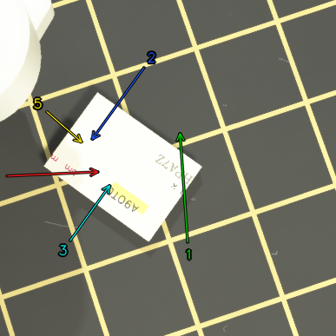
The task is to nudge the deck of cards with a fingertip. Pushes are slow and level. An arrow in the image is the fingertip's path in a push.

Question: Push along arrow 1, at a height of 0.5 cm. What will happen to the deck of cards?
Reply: It slides, and turns counterclockwise by about 35° (seen from above).
